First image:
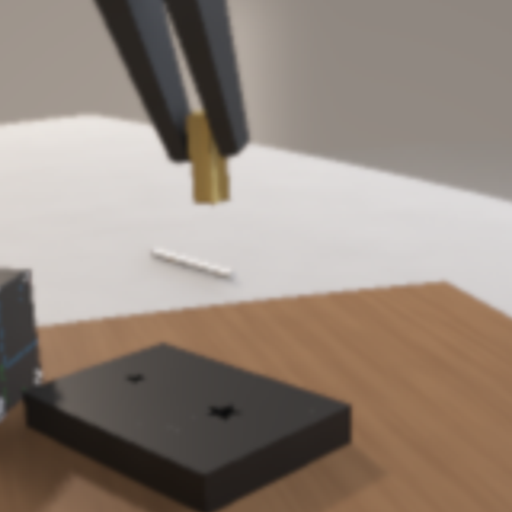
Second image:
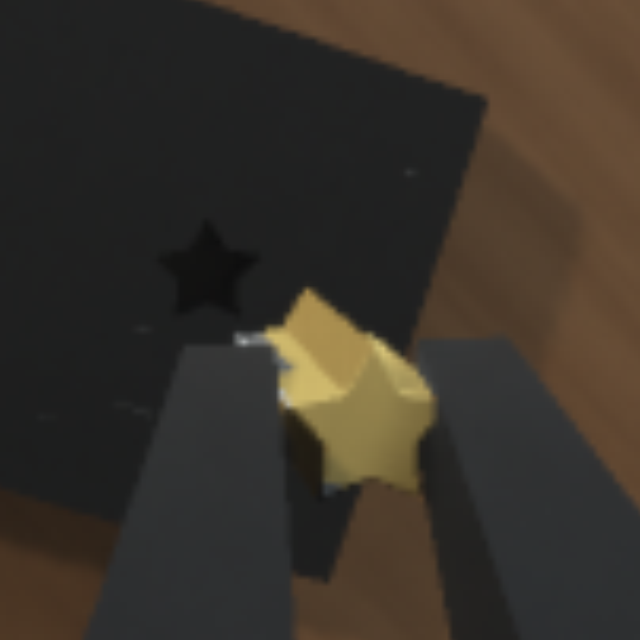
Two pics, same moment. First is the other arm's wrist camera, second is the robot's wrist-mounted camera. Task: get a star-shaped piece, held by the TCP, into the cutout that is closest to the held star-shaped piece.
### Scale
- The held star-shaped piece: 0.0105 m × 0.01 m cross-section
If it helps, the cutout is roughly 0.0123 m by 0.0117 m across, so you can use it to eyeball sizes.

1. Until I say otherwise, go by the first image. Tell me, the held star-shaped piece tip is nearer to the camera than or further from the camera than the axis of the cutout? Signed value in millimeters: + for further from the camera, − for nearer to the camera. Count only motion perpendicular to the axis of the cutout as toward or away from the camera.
-1

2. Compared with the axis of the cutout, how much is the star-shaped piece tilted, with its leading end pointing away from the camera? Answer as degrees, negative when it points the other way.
2

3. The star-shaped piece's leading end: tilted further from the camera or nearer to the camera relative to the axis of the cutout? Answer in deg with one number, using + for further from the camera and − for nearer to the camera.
2

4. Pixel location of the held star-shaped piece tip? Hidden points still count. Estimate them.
(211, 202)

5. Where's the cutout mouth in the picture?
(223, 412)

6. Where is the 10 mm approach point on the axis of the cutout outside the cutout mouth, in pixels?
(221, 381)

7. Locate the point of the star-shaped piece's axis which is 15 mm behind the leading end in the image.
(207, 148)

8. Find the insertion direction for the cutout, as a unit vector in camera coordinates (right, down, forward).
[0.00, 0.92, 0.40]

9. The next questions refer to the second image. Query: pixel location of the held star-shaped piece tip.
(304, 358)

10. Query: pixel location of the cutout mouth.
(207, 273)

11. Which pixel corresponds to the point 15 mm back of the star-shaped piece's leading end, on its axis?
(340, 397)

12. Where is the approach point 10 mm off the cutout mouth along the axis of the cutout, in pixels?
(218, 280)

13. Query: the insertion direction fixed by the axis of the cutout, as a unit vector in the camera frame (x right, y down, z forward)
[-0.13, 0.06, 0.99]

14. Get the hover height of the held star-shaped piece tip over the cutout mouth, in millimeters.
63

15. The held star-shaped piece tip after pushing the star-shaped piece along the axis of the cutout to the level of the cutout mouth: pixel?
(204, 286)

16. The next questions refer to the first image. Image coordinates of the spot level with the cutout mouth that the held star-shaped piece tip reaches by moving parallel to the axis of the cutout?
(219, 413)
